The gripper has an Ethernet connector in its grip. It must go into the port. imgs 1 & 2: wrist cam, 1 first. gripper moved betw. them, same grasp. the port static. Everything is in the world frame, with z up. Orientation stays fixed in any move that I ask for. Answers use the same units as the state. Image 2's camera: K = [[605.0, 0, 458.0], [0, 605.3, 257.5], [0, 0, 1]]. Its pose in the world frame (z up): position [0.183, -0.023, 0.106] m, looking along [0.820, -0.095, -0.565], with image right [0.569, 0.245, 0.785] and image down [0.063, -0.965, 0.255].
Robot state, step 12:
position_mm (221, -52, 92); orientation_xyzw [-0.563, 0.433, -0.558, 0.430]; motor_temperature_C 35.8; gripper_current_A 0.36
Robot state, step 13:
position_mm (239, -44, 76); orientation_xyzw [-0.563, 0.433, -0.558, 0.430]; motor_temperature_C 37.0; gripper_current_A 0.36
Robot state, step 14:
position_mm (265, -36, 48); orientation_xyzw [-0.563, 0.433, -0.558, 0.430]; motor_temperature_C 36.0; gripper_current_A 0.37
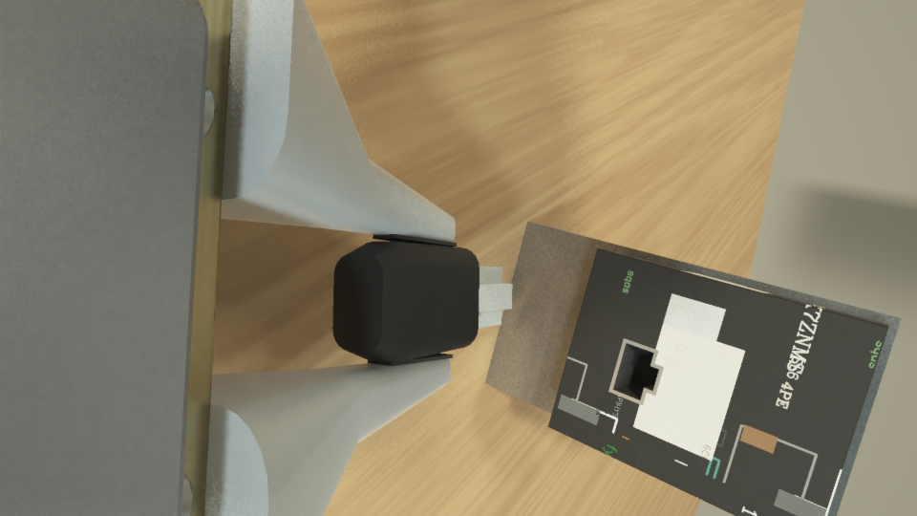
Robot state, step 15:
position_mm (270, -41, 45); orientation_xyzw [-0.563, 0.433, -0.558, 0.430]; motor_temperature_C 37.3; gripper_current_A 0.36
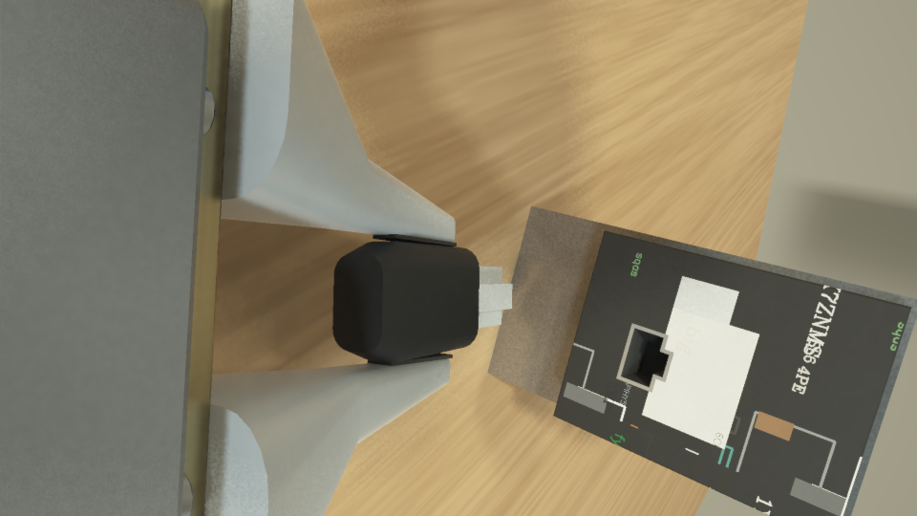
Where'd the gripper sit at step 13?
(239, -44, 76)

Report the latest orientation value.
[-0.563, 0.433, -0.558, 0.430]

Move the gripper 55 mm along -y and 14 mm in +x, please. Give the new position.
(284, -96, 45)
